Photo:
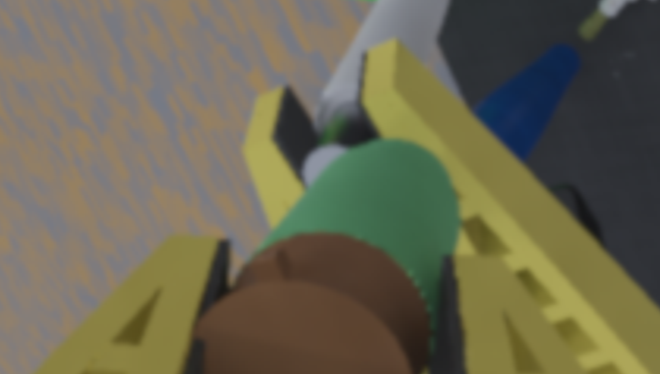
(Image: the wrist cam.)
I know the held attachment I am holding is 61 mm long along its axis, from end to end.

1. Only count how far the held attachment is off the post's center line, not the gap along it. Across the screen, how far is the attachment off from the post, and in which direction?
8.5 mm to the right
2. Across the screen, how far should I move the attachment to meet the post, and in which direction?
8.5 mm to the left
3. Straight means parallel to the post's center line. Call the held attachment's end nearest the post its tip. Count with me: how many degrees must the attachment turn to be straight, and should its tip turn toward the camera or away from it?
10.3 degrees, toward the camera.
